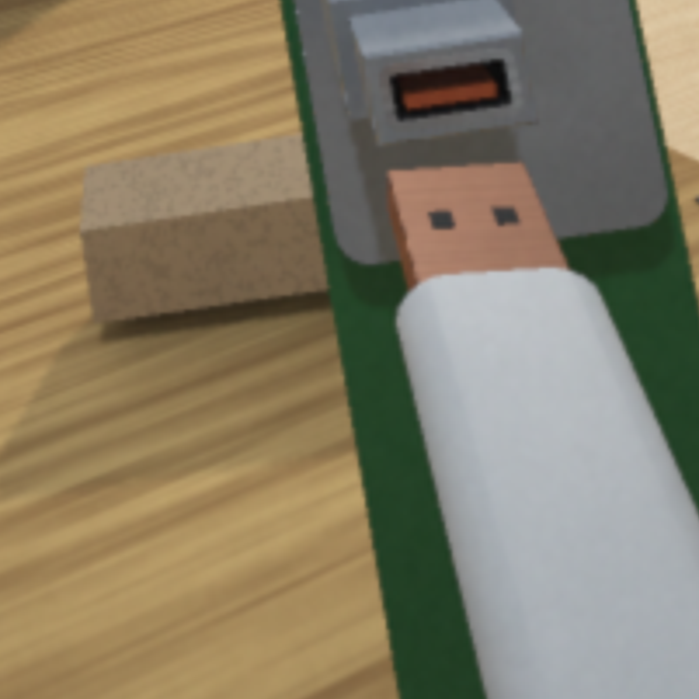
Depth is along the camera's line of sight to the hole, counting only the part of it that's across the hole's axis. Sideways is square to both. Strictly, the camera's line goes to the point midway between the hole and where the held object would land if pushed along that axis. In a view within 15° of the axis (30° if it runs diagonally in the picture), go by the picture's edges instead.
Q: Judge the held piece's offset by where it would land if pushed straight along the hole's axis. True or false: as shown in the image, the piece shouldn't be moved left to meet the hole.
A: True

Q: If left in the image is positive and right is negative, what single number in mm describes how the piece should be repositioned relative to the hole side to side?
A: -4 mm

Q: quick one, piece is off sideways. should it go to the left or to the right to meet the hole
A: to the right

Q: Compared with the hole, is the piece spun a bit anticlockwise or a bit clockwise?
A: clockwise

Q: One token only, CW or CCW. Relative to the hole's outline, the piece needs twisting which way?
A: CCW

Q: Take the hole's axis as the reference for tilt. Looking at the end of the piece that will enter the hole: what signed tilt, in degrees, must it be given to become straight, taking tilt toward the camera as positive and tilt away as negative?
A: -20°

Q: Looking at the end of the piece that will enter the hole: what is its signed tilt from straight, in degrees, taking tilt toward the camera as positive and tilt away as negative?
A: 20°
